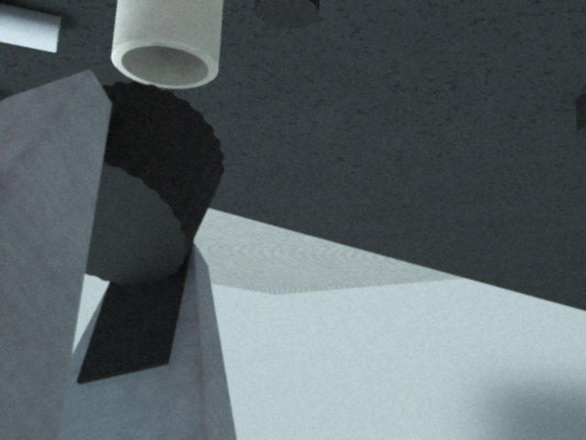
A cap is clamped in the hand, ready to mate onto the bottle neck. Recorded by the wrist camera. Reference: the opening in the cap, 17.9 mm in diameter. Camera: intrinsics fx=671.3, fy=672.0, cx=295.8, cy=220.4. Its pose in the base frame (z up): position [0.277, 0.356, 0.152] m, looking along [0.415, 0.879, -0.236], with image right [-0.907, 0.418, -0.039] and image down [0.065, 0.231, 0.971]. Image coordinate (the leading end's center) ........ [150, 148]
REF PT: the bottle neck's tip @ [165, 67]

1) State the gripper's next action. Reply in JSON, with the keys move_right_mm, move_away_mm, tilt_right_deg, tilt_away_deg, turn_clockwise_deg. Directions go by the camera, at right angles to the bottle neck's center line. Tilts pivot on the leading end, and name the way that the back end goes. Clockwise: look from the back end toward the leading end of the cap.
{"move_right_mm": 1.1, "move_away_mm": -0.7, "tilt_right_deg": 17, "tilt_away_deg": 30, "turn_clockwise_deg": 0}

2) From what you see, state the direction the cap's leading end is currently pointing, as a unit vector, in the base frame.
[0.06, 0.56, -0.83]

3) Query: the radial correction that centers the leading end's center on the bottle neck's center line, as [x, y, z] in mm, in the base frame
[-1.3, 0.1, 0.0]

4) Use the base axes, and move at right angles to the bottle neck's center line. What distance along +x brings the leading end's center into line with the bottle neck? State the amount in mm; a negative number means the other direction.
-1
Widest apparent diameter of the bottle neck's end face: 108 px
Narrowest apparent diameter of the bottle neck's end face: 47 px
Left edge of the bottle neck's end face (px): [111, 59]
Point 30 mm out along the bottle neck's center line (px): [148, 253]
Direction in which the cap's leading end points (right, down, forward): [0.21, -0.67, 0.71]
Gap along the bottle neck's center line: 14 mm
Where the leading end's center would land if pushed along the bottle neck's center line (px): [158, 68]
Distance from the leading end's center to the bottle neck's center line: 1 mm
